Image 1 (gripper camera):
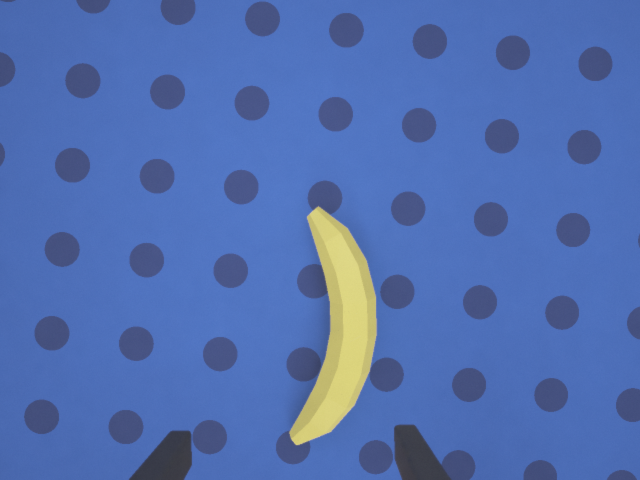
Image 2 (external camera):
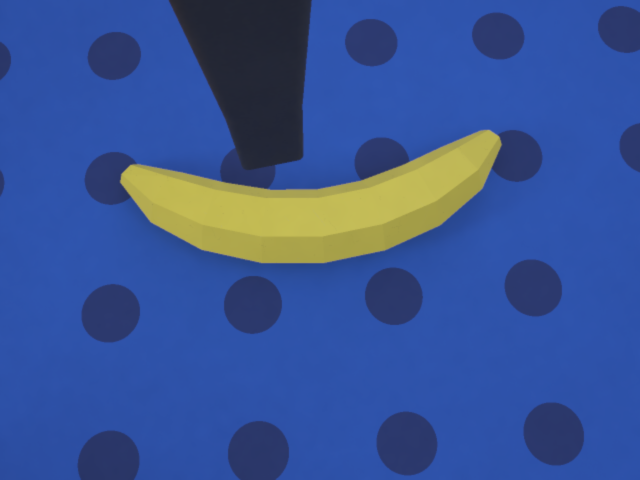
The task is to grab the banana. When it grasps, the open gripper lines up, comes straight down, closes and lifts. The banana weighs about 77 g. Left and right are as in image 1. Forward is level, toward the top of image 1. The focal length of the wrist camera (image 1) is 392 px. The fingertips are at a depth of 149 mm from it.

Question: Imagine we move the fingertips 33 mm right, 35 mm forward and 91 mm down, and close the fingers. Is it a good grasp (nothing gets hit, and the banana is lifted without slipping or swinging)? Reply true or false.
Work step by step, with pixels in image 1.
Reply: Open fingertips: (293, 311) and (418, 308)
Their height above the table: 37 mm
Way in: clear.
Between the pads: nothing. They close 10 mm short of it.
Answer: false

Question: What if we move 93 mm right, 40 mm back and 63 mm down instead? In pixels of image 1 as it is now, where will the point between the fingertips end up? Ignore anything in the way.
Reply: (470, 455)

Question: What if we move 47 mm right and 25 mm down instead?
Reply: (401, 415)

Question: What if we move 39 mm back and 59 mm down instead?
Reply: (299, 460)

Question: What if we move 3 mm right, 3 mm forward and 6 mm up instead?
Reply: (301, 446)

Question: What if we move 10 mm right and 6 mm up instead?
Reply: (320, 454)

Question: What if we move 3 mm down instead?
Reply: (293, 442)
